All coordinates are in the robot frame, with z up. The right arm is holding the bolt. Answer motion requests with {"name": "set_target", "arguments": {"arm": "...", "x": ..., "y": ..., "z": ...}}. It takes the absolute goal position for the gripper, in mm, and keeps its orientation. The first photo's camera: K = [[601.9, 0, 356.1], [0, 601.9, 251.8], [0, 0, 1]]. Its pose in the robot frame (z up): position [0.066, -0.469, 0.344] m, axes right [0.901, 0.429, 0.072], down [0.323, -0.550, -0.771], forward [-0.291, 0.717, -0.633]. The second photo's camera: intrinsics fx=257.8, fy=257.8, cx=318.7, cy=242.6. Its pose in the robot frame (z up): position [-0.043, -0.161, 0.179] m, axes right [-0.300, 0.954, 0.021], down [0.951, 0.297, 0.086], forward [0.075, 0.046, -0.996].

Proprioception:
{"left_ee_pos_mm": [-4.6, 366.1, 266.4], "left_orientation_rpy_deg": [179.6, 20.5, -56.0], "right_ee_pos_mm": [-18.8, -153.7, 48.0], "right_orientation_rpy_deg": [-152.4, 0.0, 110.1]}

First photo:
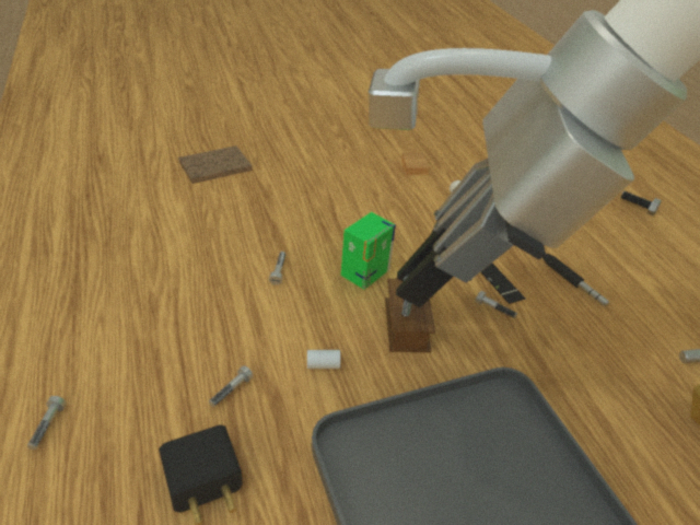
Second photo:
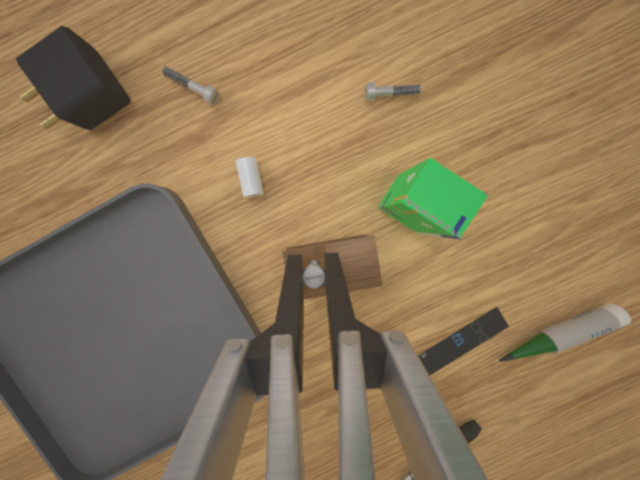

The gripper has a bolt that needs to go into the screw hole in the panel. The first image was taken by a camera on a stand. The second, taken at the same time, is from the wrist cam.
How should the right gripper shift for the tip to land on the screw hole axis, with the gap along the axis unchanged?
{"name": "set_target", "arguments": {"arm": "right", "x": -18.8, "y": -153.6, "z": 48.0}}
